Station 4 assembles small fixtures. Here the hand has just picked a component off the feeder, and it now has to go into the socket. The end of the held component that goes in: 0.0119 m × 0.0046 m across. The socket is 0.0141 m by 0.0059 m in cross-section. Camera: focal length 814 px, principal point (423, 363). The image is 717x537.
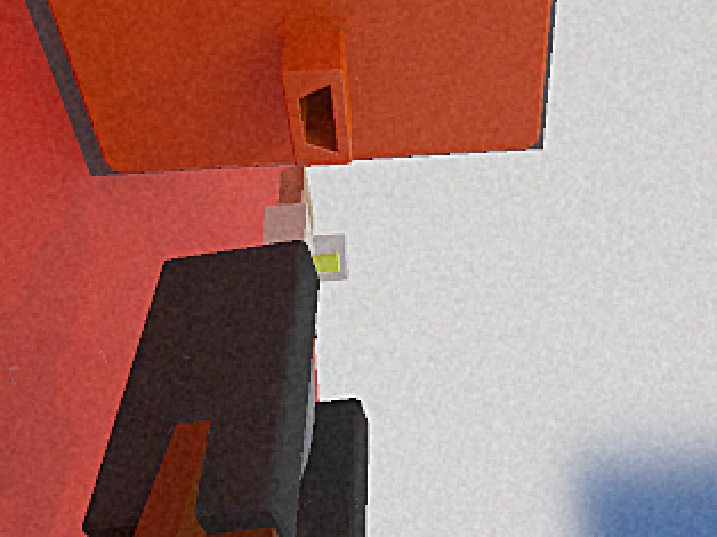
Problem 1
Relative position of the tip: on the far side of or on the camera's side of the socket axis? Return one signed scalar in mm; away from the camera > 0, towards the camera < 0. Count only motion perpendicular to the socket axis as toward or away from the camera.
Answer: 6.5

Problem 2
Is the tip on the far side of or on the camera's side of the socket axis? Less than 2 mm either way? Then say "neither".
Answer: Far side

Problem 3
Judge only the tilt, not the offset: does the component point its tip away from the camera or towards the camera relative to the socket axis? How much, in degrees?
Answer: Towards, 2°

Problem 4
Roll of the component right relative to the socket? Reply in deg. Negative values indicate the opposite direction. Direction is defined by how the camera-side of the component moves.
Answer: -1

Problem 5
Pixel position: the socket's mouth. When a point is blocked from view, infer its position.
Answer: (317, 121)

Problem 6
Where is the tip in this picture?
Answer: (296, 188)

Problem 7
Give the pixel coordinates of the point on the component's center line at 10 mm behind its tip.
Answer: (294, 222)

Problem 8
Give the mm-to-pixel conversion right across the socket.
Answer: 5.4

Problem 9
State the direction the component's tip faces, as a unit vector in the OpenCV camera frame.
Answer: [-0.07, -0.74, 0.67]

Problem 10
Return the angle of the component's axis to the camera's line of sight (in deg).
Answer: 36°

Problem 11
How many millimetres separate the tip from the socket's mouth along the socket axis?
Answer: 12.7 mm

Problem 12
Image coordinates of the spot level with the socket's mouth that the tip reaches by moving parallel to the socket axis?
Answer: (299, 149)
